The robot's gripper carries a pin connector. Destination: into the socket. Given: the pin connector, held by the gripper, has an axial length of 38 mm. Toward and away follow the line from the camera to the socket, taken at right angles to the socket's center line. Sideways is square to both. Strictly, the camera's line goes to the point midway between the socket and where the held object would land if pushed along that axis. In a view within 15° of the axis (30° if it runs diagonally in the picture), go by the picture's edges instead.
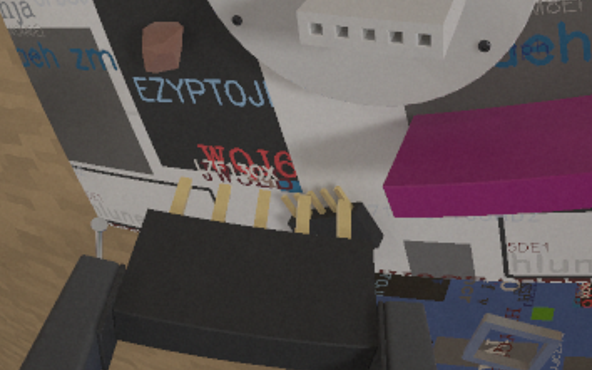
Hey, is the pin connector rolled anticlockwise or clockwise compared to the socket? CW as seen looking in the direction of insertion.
clockwise
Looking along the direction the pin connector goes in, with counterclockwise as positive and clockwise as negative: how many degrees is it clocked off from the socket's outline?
-13.4°
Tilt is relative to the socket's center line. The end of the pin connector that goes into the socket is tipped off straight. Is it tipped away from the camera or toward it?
away
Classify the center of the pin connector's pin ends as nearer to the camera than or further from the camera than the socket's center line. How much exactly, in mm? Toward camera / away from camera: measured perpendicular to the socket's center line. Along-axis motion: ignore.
further, 0.2 mm
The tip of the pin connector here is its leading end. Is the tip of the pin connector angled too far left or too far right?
Too far left
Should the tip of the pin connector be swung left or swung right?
It should be swung right.
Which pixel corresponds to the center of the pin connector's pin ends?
(264, 194)
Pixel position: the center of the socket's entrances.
(368, 35)
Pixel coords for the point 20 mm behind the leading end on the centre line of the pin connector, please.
(254, 267)
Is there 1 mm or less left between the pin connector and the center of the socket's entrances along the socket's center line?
no
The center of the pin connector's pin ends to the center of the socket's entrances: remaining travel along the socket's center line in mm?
65.8 mm
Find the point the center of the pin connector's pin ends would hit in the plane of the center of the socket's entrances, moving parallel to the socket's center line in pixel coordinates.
(368, 36)
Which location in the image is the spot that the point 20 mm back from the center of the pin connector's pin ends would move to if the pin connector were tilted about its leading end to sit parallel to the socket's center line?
(216, 263)
